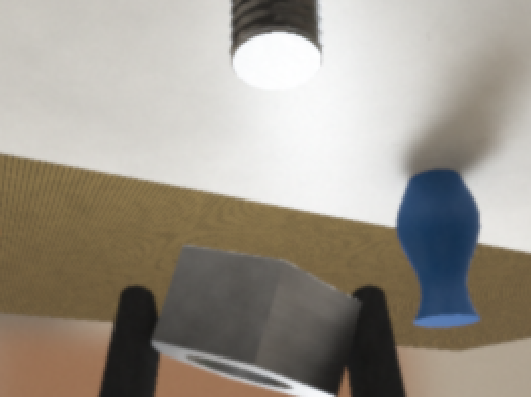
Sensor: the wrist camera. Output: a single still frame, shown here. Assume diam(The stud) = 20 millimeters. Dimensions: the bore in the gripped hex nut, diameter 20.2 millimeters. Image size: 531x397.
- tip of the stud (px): (276, 63)
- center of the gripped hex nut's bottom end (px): (265, 284)
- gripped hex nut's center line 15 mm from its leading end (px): (242, 362)
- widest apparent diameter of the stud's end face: 87 px
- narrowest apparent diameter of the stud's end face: 55 px
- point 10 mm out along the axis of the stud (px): (277, 105)
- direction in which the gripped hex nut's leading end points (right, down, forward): [0.28, -0.93, 0.24]
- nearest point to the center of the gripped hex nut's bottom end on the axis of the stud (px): (279, 284)
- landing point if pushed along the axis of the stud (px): (263, 63)
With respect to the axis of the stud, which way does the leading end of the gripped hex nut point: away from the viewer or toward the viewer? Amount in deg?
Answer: 0°
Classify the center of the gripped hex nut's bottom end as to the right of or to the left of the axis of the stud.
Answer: left
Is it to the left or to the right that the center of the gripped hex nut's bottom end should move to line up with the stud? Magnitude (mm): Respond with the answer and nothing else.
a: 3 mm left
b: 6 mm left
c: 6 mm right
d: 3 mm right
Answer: d
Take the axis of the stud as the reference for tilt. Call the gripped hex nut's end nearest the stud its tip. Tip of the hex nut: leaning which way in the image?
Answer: Right
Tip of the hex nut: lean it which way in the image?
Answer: Left
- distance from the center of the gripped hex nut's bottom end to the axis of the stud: 3 mm
